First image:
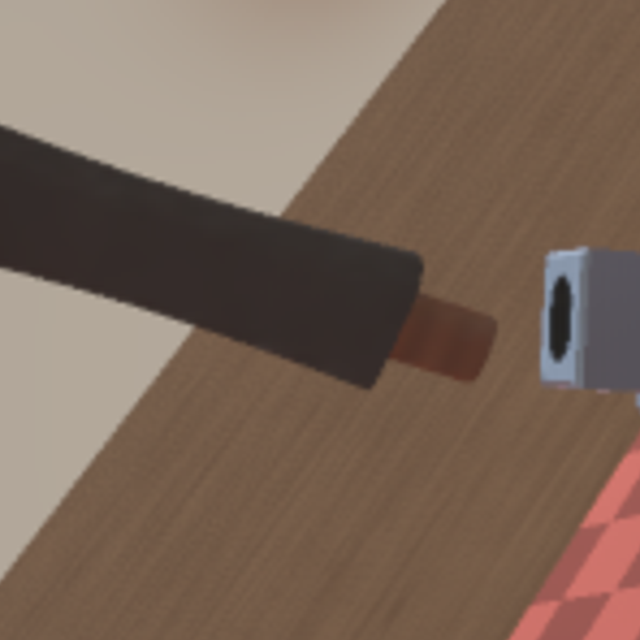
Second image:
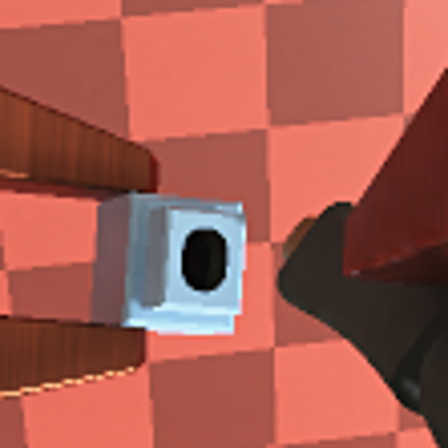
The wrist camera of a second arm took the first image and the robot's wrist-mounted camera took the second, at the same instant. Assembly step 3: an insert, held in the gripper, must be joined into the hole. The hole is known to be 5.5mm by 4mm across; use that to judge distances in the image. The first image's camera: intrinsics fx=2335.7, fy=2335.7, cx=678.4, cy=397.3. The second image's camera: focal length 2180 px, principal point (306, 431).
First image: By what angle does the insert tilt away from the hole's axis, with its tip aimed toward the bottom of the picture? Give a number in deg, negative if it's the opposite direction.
13

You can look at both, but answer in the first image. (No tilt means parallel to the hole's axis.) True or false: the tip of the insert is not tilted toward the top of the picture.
True

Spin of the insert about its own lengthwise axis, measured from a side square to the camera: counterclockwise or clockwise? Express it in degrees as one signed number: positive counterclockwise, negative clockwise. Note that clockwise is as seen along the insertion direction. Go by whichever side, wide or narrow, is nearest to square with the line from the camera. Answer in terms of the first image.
-24

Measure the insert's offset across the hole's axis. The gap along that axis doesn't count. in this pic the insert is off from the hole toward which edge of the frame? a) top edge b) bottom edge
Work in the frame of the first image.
b

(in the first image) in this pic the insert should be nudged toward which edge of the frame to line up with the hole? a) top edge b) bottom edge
a

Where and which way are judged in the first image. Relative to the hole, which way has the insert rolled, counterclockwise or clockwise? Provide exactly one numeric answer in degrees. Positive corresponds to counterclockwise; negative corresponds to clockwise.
-30

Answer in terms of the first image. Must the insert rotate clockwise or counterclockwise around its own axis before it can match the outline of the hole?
Counterclockwise

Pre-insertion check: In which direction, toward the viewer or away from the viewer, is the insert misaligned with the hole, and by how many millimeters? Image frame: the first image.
Away from the viewer, 8.1 mm
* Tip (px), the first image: (482, 350)
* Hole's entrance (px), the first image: (560, 318)
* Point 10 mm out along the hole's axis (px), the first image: (406, 308)
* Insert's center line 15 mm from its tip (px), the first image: (265, 281)
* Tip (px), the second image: (305, 242)
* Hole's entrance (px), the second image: (204, 259)
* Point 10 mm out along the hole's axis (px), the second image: (234, 254)
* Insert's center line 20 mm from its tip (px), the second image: (368, 289)
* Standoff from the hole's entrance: 2.3 mm
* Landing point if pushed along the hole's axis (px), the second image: (298, 243)
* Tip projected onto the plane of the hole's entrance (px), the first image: (515, 352)

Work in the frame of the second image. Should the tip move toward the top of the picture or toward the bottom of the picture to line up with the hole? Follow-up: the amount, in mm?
0.0 mm
